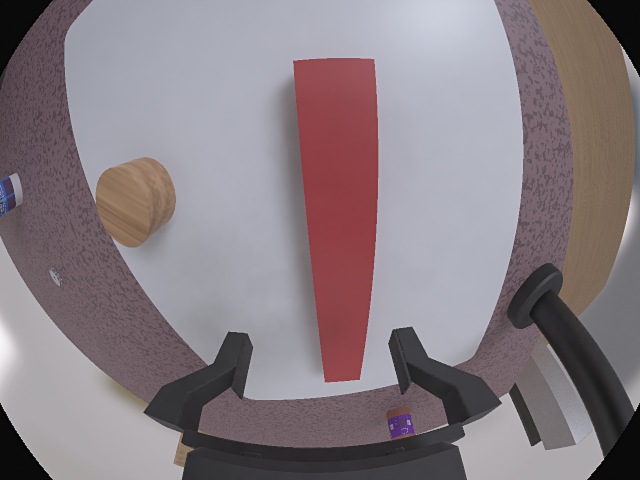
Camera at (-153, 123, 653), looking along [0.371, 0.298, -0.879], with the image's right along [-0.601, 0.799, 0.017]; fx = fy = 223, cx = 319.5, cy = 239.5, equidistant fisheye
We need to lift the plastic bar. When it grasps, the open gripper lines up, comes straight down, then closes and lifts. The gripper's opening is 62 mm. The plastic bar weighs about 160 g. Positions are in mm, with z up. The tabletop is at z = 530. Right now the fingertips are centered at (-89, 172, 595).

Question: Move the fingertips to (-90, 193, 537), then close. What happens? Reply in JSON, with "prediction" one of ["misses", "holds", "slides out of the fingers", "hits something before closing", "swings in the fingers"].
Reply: {"prediction": "holds"}

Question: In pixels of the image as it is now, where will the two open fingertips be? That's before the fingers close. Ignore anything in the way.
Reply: (297, 280) and (388, 276)

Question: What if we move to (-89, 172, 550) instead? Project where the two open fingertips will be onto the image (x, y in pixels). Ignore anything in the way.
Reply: (266, 279) and (371, 276)

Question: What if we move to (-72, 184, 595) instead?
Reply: (256, 362) and (378, 360)
